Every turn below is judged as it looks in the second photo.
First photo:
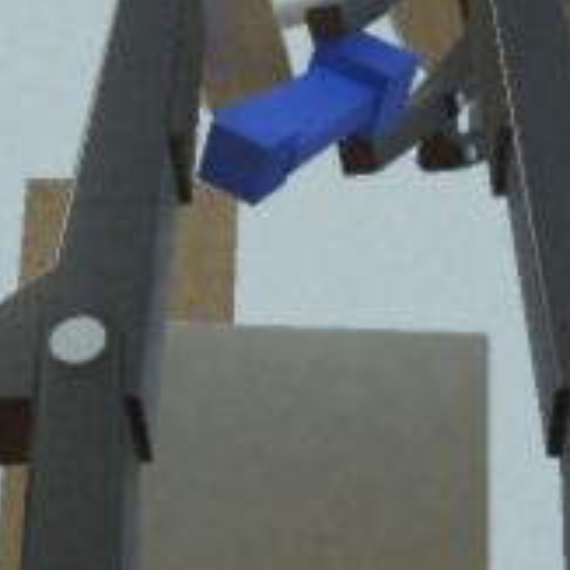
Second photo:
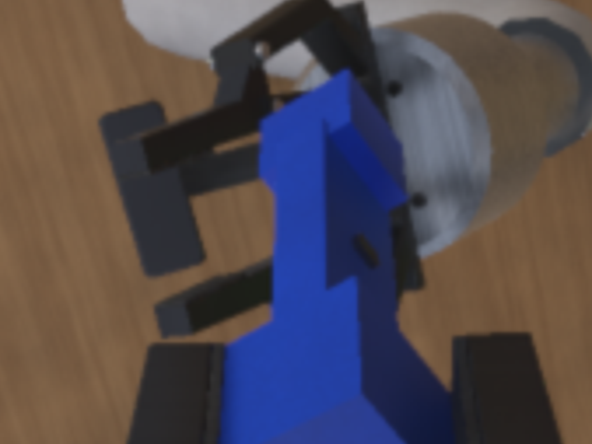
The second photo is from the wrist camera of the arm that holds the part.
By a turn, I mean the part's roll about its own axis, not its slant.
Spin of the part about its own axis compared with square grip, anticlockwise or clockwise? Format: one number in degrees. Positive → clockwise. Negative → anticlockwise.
-32
